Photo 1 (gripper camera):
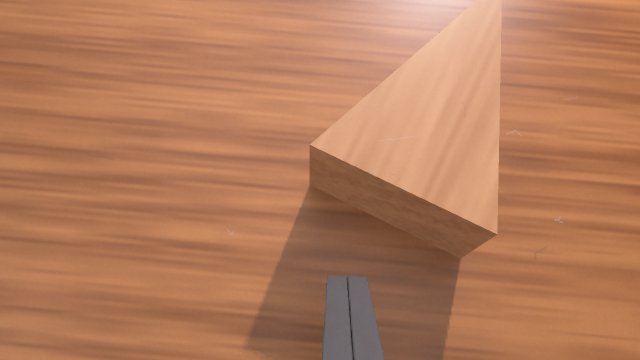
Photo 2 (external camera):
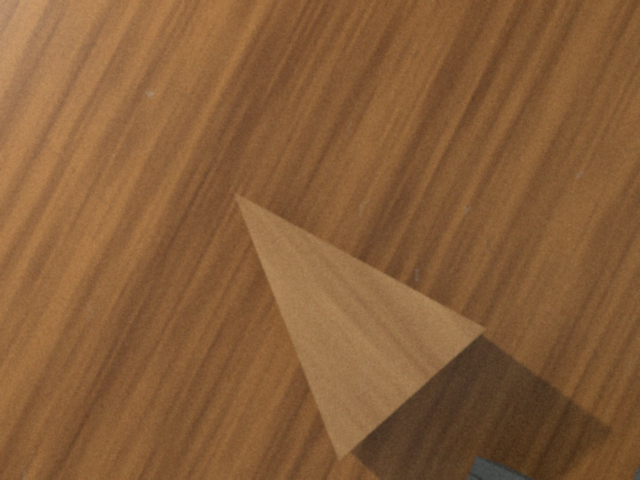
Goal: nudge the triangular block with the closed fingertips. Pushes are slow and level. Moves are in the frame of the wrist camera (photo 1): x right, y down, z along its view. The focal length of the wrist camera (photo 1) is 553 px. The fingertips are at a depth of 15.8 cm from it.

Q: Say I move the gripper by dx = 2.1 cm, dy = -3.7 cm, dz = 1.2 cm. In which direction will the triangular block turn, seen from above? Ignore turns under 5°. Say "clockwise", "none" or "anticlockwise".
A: none

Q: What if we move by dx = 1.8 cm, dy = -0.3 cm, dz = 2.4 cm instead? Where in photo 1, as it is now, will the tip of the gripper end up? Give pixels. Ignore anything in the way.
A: (397, 269)

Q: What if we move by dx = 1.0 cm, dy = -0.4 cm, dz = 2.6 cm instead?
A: (372, 267)

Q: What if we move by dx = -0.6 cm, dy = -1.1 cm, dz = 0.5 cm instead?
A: (325, 252)

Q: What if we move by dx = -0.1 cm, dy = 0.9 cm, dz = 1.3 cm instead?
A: (340, 314)
